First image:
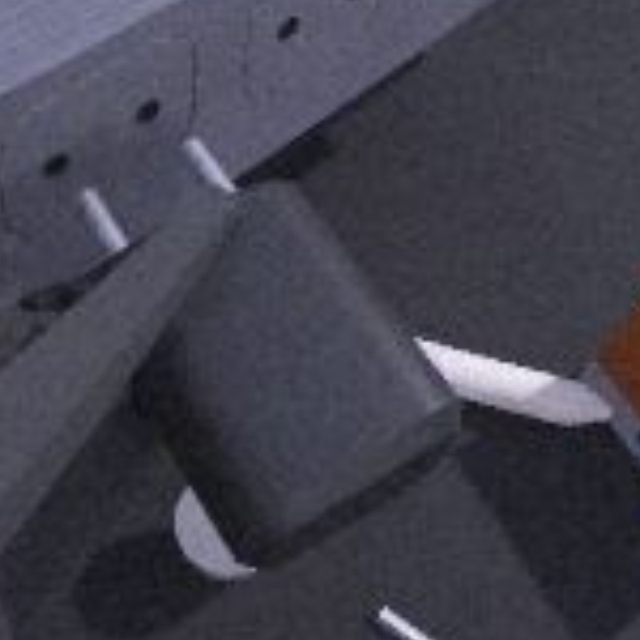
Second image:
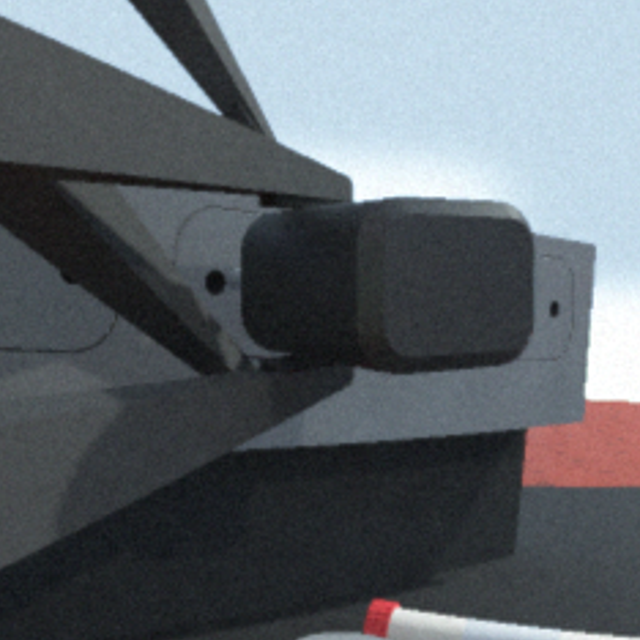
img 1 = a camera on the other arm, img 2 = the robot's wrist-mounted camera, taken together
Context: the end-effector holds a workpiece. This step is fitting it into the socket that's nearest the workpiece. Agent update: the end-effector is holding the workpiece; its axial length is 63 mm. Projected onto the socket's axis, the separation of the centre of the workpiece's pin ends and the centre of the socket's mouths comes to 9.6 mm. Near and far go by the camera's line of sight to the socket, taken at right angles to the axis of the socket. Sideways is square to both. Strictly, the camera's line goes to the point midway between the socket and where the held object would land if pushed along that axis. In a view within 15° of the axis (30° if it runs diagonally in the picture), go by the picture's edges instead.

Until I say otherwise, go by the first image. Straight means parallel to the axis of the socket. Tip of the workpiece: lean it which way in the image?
Left

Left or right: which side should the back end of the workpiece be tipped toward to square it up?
Right

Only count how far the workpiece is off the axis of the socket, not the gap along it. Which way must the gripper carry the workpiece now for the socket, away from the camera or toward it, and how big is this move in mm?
Away from the camera, 1.4 mm.

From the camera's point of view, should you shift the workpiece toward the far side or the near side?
The far side

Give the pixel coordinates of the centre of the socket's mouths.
(102, 139)

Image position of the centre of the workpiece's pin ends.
(135, 171)

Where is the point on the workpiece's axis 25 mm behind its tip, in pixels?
(215, 289)

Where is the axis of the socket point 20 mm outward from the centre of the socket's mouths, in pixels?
(178, 217)

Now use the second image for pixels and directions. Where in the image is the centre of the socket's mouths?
(251, 285)

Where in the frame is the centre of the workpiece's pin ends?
(276, 280)

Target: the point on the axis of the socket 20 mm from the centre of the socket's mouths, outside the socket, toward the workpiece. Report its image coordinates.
(307, 288)

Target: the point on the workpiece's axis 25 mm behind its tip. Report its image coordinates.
(335, 281)

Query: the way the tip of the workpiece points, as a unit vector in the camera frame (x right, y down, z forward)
[-0.48, 0.01, 0.88]

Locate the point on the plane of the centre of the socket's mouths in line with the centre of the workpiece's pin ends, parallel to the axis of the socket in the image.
(250, 279)

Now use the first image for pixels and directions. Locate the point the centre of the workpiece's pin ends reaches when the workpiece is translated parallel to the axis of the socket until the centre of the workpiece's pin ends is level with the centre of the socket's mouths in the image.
(100, 135)

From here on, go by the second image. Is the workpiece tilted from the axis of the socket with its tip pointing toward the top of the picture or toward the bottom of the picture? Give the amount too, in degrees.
0°
